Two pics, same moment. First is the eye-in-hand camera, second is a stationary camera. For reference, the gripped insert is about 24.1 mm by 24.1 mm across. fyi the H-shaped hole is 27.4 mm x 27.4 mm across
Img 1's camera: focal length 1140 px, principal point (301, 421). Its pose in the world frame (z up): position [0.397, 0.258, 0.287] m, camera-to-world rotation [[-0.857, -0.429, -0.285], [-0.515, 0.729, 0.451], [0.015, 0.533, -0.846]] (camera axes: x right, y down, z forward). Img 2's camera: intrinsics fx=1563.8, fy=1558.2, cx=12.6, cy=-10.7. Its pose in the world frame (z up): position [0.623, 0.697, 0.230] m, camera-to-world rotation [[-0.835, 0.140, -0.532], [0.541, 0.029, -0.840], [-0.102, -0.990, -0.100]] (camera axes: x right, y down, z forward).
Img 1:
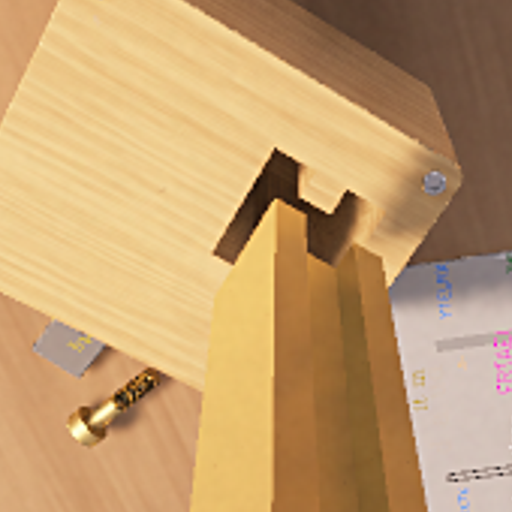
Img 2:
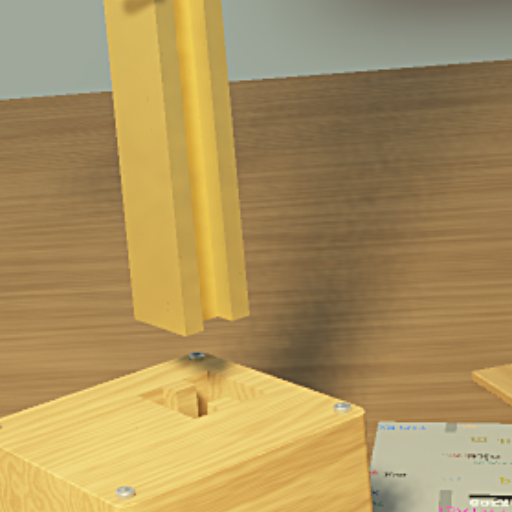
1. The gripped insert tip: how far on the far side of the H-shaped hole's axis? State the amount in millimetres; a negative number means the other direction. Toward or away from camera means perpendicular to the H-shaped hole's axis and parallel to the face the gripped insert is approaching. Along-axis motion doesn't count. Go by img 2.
-0.1

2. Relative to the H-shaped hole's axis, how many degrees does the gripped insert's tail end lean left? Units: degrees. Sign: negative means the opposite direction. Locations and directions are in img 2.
0.0

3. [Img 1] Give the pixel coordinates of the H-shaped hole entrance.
(297, 232)

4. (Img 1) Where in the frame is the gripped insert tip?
(297, 277)

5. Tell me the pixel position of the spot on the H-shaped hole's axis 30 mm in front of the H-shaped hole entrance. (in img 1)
(299, 294)

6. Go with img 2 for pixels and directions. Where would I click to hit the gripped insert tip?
(191, 317)

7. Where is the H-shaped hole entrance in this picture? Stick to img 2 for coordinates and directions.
(201, 393)

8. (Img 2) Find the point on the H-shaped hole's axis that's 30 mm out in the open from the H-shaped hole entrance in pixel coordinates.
(192, 296)

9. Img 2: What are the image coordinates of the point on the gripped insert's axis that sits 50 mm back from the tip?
(176, 152)

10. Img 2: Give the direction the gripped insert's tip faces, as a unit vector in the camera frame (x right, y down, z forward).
[0.10, 0.99, 0.10]

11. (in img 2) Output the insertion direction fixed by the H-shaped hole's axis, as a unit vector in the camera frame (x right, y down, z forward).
[0.10, 0.99, 0.10]

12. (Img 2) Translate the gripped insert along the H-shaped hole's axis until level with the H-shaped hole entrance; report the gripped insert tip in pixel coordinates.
(198, 394)

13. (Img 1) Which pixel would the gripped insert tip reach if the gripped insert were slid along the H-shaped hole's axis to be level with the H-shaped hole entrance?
(296, 230)
